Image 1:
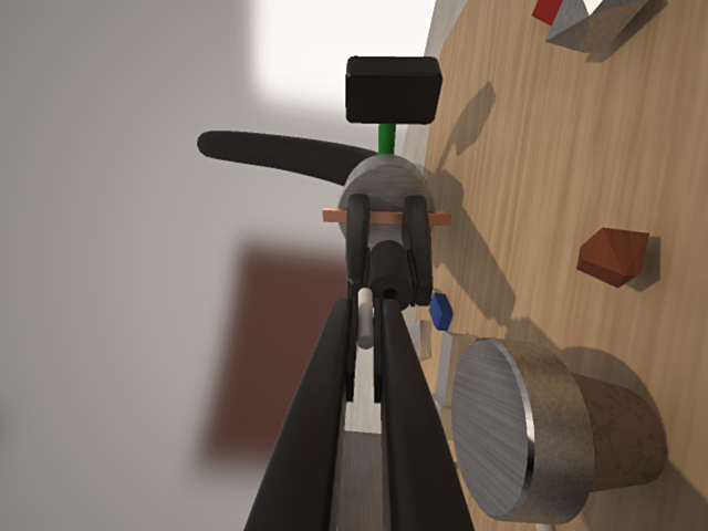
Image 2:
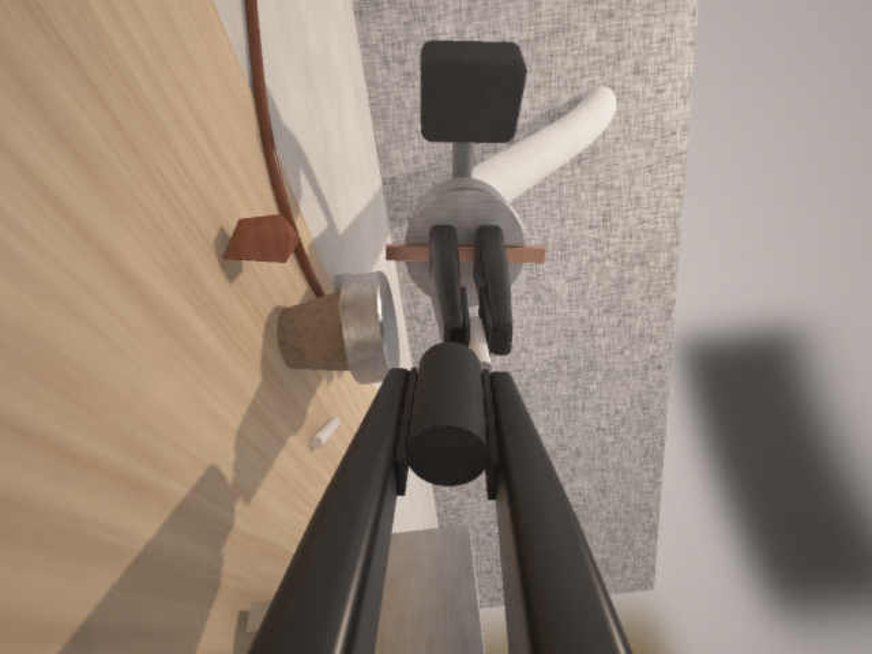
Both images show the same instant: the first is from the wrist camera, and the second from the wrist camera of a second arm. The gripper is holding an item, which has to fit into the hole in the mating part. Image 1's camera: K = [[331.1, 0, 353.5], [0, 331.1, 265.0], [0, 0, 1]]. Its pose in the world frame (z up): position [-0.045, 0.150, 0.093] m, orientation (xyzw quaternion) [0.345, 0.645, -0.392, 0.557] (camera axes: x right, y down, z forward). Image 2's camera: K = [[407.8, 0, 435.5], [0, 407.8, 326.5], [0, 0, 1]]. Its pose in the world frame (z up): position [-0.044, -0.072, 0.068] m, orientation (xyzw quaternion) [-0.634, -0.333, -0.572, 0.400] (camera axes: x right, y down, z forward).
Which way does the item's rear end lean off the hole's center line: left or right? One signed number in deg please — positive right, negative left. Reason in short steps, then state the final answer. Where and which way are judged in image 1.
Tip at (365, 293)
30 mm back along its center line: (365, 341)
If it were straight, that would be at (361, 340)
The difference has a component of 4.3 px right
At about 3.02 px/mm, that's 4.3 / 3.02 = 1.4 mm
Its rear end leans asin(1.4 / 30) = 3° that way, so its tip points left
So: 3
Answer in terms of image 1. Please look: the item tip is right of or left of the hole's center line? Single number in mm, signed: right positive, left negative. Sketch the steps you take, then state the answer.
Tip at (365, 293), hole at (390, 294)
Gap along the axis ≈ 0.3 mm
Pushed straight in, it lands at (365, 293)
Its miss has a component of 24.8 px left
Scale that way ≈ 2.43 px/mm
Offset = 24.8 / 2.43 = 10.2 mm
So: -10.2
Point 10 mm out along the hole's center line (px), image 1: (390, 308)
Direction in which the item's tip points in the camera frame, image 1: [0.02, -0.44, 0.90]
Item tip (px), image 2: (482, 369)
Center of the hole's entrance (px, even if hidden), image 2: (449, 368)
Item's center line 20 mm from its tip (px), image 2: (477, 337)
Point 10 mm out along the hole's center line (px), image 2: (450, 351)
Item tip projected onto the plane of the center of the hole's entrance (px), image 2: (482, 369)
